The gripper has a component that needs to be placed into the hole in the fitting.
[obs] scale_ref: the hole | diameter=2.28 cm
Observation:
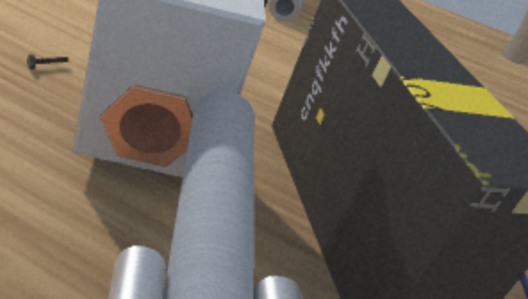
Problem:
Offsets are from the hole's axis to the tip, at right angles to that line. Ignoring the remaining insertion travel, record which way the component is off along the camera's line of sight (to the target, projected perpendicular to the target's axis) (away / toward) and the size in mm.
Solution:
Toward, 11 mm
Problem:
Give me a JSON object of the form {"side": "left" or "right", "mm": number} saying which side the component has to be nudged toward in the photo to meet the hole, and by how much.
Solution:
{"side": "left", "mm": 26}
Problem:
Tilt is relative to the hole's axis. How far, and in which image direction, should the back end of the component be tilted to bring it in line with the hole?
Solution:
2° to the right
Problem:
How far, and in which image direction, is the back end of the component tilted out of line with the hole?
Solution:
2° to the left
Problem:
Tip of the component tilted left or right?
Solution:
Right
